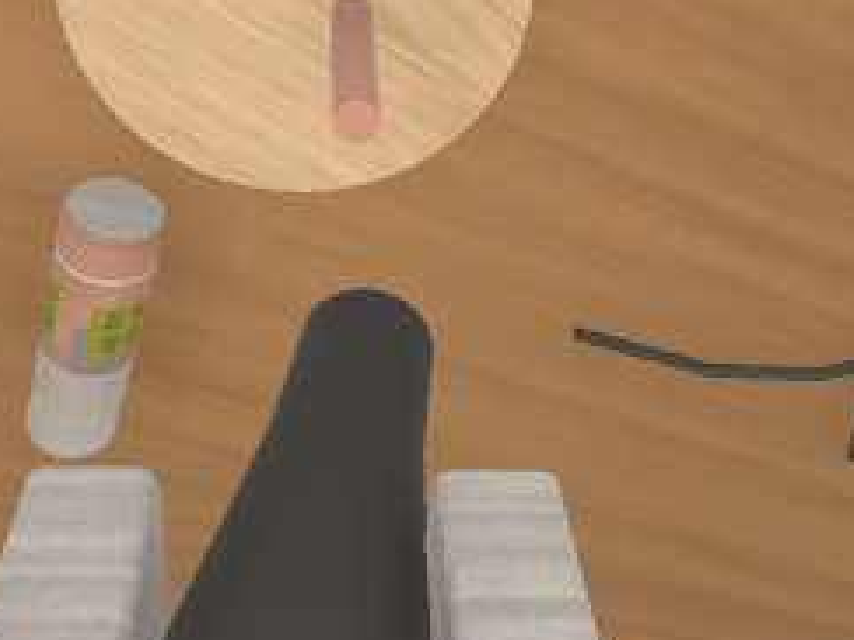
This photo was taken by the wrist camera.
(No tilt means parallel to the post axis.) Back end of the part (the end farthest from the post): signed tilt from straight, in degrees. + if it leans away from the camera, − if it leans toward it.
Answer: -14°
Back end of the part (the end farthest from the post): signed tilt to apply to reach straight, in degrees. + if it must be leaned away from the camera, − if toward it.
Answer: 14°
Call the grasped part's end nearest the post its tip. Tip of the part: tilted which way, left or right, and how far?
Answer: 8° to the right
